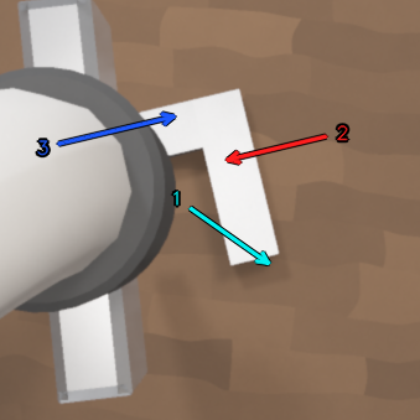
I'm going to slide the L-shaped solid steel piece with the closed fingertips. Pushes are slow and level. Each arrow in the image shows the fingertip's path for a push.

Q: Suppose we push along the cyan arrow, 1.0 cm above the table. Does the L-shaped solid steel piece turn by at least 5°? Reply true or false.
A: true

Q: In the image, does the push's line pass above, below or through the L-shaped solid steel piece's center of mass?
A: Below it

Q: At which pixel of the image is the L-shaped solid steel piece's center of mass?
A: [216, 165]

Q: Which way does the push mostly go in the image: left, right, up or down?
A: right

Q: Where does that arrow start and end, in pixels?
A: From [191, 208] to [267, 262]
